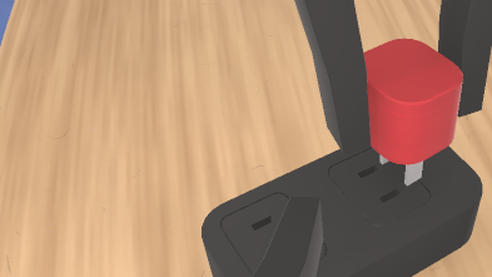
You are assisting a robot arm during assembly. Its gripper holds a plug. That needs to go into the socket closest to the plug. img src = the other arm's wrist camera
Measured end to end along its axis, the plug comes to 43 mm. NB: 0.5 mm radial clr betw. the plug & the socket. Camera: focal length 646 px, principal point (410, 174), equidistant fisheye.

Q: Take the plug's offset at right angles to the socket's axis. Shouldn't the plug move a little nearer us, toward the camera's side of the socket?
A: Yes

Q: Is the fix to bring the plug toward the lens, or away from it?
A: Toward the lens, 5 mm.

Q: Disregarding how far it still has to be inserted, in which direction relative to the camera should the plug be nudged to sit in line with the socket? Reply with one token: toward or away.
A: toward

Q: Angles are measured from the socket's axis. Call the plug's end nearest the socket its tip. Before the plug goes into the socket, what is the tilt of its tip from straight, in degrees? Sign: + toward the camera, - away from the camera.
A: +2°

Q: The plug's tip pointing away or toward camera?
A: toward

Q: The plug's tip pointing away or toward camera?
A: toward

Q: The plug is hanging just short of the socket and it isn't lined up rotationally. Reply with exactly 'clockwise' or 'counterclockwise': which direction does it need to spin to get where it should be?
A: clockwise

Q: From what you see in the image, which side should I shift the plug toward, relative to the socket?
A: The left

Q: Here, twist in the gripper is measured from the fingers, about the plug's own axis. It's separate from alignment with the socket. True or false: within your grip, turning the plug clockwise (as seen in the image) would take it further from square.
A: False

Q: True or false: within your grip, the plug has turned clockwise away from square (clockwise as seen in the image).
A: False
